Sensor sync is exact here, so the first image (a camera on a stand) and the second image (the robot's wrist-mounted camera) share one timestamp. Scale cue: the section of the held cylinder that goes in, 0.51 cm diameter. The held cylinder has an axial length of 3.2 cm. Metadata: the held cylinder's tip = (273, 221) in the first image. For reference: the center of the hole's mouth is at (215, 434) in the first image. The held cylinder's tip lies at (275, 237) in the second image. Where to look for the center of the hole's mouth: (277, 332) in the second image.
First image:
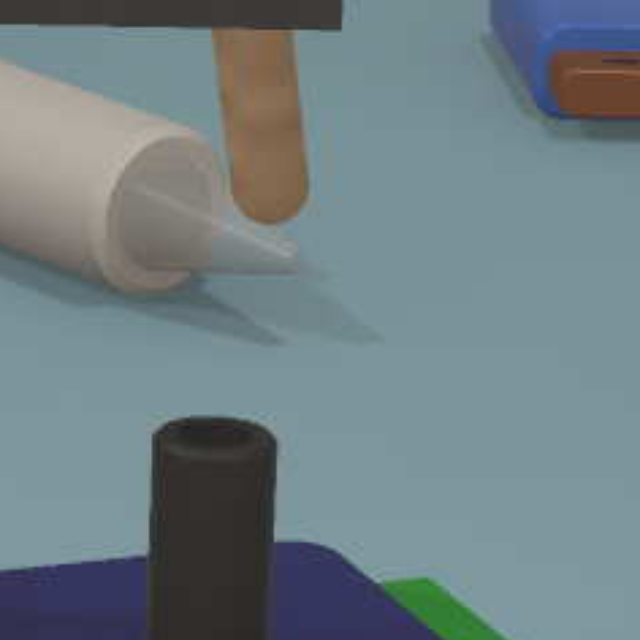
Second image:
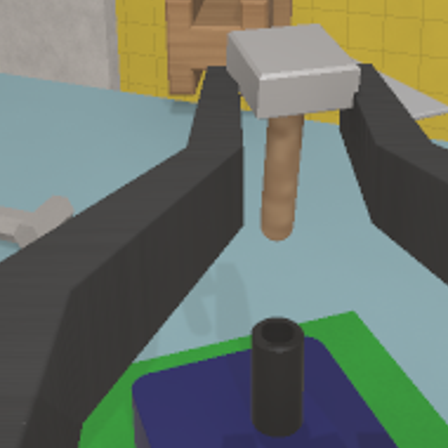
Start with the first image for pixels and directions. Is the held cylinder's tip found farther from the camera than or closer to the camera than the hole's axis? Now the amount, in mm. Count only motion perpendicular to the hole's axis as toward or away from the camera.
Farther, 0.4 mm
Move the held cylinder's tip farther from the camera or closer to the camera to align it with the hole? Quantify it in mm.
Closer, 0.4 mm
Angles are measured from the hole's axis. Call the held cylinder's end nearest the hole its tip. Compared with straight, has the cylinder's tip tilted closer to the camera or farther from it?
Farther from the camera.
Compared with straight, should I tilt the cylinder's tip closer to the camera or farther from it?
Closer to the camera.
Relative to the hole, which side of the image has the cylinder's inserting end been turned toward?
Right
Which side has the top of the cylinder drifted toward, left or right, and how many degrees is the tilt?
Left, 8°
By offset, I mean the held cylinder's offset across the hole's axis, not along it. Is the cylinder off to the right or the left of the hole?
It's off to the right.
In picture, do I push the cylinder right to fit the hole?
No
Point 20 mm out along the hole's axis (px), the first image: (226, 141)
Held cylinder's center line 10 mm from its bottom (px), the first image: (257, 75)
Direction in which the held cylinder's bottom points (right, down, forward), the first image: [0.05, 0.89, 0.45]
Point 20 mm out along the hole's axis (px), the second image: (278, 216)
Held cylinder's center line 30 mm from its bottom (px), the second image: (290, 61)
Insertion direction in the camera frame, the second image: [0.02, 0.95, 0.32]
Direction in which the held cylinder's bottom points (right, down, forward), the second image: [-0.04, 0.89, 0.46]
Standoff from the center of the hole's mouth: 14.7 mm
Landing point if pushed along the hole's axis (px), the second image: (275, 318)
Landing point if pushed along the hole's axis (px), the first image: (264, 434)
